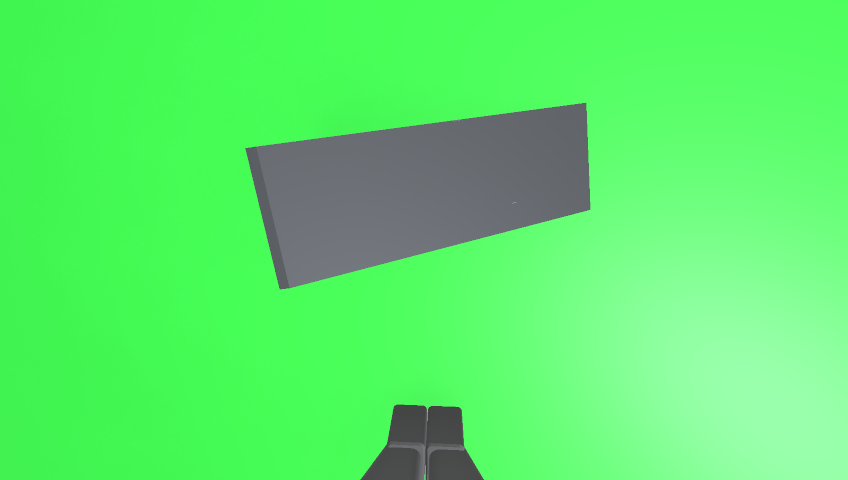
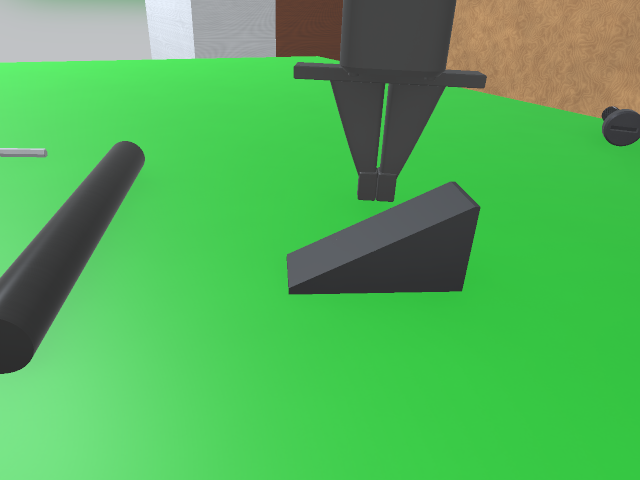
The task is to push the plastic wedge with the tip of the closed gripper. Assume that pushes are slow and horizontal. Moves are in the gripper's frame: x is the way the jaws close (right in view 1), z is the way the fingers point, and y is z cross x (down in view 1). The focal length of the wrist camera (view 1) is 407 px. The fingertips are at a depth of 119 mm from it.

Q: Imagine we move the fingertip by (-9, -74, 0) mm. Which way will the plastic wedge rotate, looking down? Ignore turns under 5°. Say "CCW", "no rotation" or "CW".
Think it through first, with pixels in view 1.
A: The push goes from (427, 423) to (393, 169).
In view 1, it goes mostly up.
The center of mass is at (408, 186).
The push's line passes left of the center of mass.
Pushing up, left of the center of mass, turns it clockwise.
Answer: CW

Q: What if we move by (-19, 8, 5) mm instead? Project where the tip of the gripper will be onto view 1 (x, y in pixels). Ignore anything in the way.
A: (367, 430)
